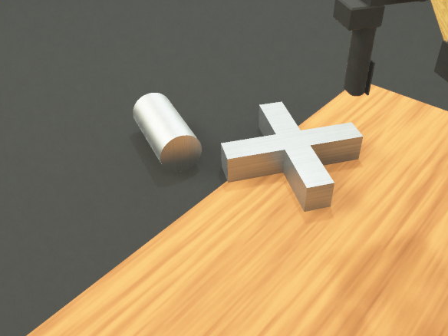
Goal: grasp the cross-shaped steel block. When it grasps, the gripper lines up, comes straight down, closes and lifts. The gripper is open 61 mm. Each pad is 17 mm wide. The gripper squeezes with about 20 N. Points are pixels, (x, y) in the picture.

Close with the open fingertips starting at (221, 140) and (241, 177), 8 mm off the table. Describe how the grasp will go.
It swings in the fingers, since they grip too far from its center of mass.
